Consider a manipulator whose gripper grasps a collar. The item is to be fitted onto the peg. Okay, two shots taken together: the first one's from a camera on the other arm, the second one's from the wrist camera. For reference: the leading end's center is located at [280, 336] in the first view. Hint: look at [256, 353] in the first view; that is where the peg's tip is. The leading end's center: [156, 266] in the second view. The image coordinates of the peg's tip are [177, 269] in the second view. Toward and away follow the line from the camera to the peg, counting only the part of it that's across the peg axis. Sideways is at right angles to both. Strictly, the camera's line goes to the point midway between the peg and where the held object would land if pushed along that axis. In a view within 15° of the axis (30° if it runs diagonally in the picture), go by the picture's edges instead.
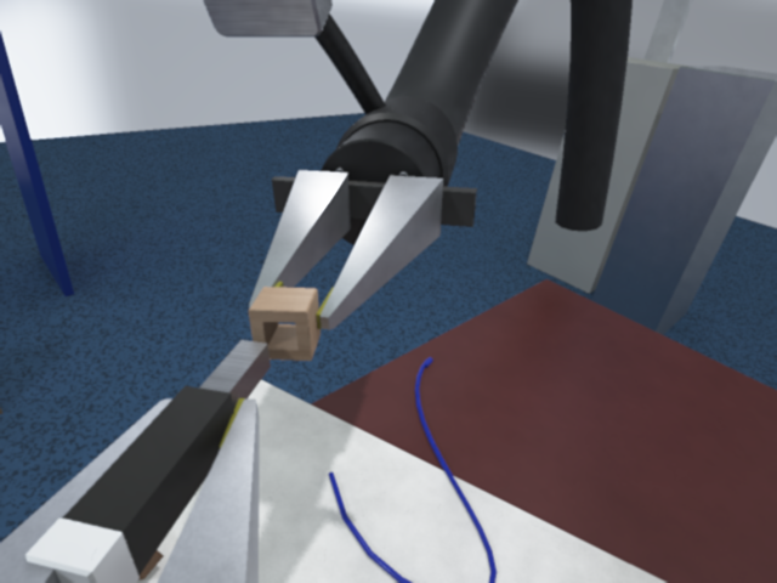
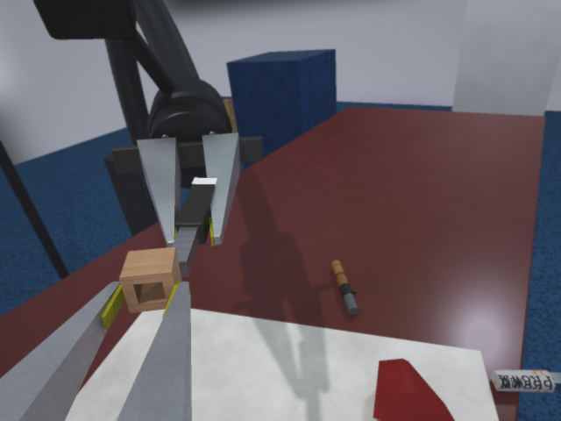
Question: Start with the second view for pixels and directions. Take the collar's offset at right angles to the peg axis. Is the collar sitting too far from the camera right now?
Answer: No

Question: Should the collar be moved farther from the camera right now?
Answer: Yes

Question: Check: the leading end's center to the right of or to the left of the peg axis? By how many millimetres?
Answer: left, 8.5 mm

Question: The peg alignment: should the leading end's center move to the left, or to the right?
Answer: right

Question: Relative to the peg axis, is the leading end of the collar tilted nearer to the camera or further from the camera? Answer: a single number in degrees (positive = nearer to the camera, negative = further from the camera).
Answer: -4

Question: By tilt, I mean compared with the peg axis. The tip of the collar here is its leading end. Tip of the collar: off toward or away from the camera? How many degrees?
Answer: Away, 4°

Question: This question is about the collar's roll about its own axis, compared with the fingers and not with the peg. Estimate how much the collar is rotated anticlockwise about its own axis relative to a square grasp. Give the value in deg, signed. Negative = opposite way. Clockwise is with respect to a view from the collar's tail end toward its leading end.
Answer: 0

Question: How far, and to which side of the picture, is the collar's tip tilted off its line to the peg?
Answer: 8° to the left

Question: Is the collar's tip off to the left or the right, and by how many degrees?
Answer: The left, 8°
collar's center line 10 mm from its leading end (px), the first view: [288, 319]
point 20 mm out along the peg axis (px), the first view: [282, 320]
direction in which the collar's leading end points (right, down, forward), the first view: [-0.07, 0.45, -0.89]
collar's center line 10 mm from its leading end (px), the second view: [152, 283]
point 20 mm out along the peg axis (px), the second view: [164, 306]
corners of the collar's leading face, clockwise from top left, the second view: [127, 250], [175, 246], [182, 280], [137, 285]
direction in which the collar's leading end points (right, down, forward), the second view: [-0.15, -0.52, 0.84]
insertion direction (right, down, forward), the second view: [0.00, -0.52, 0.85]
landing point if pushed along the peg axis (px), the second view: [158, 260]
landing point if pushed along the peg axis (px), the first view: [275, 342]
